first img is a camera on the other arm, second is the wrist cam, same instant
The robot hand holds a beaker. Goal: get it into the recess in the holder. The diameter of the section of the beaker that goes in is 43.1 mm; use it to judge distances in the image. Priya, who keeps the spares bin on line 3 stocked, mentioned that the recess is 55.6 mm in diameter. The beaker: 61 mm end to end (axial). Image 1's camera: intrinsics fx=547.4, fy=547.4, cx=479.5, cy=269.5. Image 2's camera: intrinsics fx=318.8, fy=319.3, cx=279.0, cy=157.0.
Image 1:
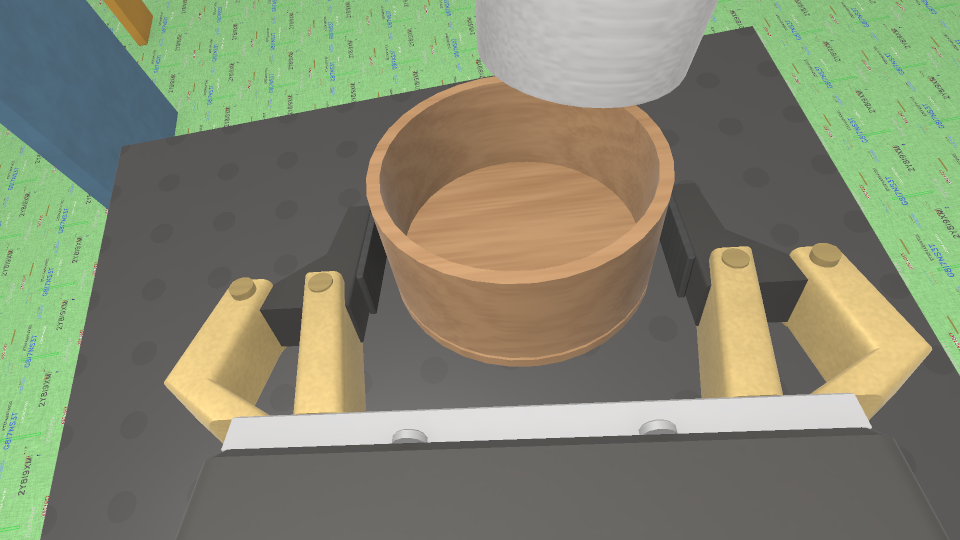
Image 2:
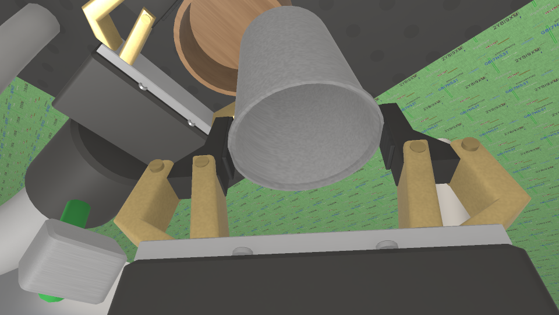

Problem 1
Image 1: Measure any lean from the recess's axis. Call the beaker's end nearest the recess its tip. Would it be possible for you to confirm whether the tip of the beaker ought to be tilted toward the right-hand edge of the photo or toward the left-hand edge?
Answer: It ought to be tilted toward the right-hand edge.
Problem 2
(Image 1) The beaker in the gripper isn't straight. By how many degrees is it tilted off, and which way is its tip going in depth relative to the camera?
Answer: 3°, tip toward the camera
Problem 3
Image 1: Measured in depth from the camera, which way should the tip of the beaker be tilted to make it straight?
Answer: Away from the camera
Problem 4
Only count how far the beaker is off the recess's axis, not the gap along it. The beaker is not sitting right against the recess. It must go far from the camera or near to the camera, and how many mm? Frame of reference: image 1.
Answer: Near to the camera, by 22.0 mm.
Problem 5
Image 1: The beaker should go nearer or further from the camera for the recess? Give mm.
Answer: Nearer, 22.0 mm.
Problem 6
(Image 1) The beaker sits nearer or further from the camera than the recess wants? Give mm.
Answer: Further, 22.0 mm.
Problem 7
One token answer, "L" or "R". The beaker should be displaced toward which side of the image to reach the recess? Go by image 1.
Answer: L
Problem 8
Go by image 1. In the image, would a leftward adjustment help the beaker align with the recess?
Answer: Yes
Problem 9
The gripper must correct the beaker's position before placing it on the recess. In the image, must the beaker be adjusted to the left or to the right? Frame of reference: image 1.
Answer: To the left
